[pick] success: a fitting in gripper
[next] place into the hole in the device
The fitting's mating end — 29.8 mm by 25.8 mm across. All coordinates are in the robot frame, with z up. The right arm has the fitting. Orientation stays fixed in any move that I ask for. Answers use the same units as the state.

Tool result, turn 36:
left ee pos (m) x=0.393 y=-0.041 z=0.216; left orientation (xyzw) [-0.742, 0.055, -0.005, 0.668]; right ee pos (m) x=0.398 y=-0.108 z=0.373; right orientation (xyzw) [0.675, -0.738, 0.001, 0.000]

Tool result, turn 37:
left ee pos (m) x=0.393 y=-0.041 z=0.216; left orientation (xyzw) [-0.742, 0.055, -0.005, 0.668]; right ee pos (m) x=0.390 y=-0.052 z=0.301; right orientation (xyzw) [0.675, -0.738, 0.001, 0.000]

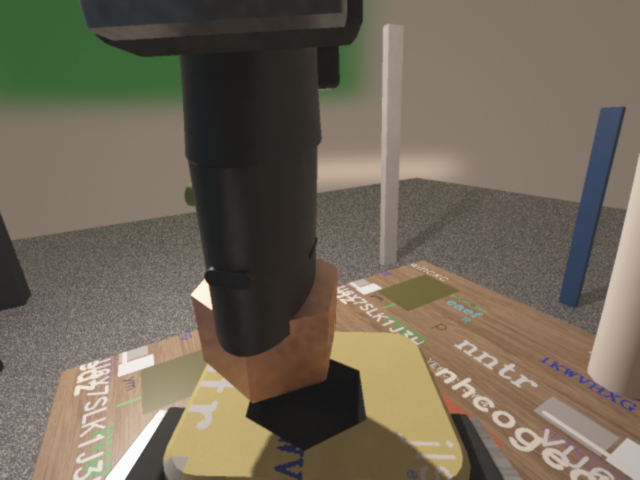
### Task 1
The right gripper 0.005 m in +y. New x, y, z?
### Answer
x=0.390 y=-0.047 z=0.301
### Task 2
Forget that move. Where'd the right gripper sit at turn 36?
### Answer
x=0.398 y=-0.108 z=0.373
